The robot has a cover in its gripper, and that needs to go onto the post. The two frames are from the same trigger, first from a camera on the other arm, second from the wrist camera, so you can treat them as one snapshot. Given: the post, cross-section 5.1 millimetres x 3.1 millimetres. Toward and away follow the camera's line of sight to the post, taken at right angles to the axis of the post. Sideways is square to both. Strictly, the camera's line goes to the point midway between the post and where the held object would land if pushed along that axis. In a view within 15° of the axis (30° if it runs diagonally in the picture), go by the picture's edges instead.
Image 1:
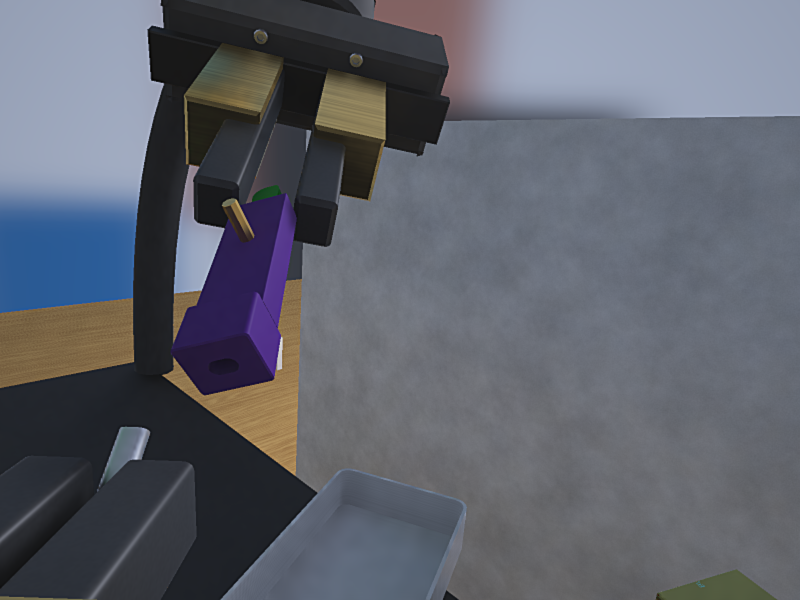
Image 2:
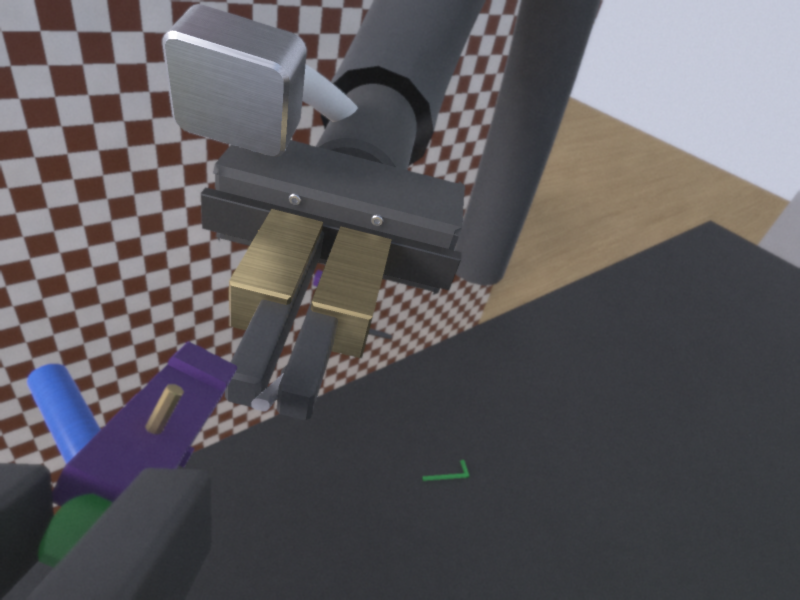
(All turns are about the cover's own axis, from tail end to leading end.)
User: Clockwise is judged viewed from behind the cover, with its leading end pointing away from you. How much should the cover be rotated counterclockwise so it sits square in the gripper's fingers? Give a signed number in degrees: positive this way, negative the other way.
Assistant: 28
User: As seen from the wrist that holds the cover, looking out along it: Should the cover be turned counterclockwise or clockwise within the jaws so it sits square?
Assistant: Counterclockwise
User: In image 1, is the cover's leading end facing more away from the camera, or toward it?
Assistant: Toward
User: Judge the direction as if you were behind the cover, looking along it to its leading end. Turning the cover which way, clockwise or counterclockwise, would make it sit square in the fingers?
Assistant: Counterclockwise
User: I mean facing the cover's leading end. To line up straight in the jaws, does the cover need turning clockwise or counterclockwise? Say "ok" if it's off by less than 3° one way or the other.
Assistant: Clockwise
